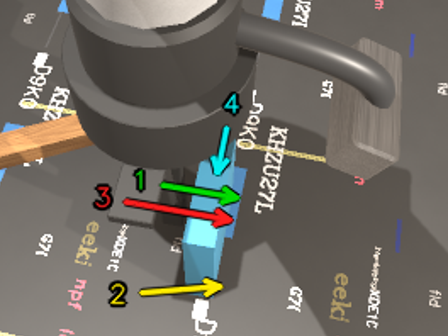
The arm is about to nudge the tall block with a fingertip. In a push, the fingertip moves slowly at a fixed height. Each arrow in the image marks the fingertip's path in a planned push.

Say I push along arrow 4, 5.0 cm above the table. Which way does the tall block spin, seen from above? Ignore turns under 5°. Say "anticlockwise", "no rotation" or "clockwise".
no rotation

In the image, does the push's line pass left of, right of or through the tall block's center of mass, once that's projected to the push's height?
Through it

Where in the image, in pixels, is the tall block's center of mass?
[210, 217]

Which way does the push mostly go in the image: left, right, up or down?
down

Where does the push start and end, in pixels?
From [226, 128] to [217, 172]
